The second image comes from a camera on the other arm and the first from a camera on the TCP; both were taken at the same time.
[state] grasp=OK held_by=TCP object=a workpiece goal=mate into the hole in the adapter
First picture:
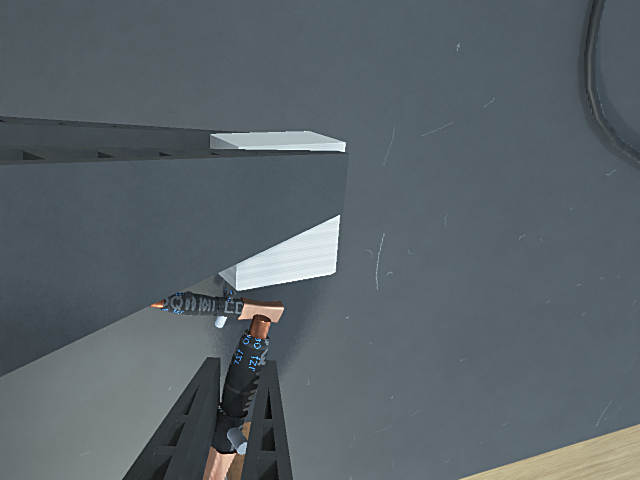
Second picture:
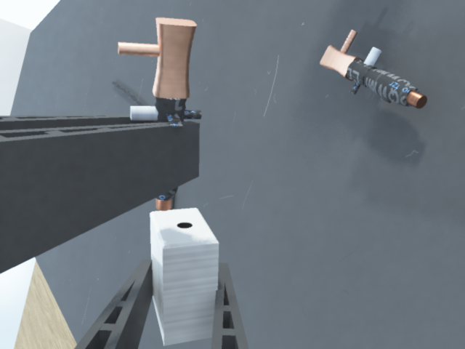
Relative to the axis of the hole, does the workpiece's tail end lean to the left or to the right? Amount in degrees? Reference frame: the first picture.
left, 15°

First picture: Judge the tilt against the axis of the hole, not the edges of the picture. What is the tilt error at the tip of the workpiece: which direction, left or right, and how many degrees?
Right, 15°

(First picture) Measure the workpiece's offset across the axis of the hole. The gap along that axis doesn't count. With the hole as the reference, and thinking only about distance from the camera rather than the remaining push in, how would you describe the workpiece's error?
Closer to the camera than the target

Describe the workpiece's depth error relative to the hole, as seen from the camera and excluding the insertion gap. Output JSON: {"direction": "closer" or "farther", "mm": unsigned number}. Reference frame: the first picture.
{"direction": "closer", "mm": 9}

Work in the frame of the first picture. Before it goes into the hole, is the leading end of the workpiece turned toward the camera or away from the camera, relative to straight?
away
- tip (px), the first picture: (262, 318)
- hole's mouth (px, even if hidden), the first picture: (268, 270)
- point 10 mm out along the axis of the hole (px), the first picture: (266, 304)
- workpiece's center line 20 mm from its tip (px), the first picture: (240, 386)
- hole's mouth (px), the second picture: (184, 225)
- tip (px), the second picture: (163, 206)
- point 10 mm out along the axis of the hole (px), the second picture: (184, 197)
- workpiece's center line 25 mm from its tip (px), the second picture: (168, 135)
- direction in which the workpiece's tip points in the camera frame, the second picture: [-0.14, 0.83, 0.53]
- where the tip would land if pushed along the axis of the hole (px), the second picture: (163, 234)
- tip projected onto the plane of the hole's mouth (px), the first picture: (263, 284)

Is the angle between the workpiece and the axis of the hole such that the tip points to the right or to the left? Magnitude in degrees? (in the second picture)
left, 4°

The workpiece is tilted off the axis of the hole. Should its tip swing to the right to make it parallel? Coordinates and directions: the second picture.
yes

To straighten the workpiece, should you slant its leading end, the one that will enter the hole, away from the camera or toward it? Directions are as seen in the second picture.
toward

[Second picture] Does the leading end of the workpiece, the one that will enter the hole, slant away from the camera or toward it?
away
